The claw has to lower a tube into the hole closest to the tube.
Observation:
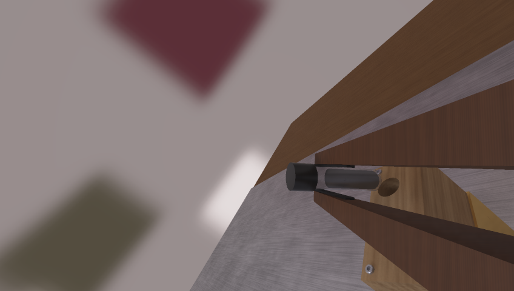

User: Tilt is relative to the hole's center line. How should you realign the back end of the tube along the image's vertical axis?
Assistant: Tilt it up
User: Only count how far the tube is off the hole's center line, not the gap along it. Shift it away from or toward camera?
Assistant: Toward
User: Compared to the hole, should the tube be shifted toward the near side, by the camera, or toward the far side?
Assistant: Toward the near side, 2.3 mm.
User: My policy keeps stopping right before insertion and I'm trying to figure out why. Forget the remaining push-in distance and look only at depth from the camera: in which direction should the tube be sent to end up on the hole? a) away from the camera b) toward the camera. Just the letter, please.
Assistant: b
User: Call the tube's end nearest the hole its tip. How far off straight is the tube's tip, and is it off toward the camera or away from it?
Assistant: 15°, away from the camera
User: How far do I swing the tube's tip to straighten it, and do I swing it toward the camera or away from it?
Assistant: 15°, toward the camera
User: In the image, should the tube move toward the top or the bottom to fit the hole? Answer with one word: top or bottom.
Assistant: top
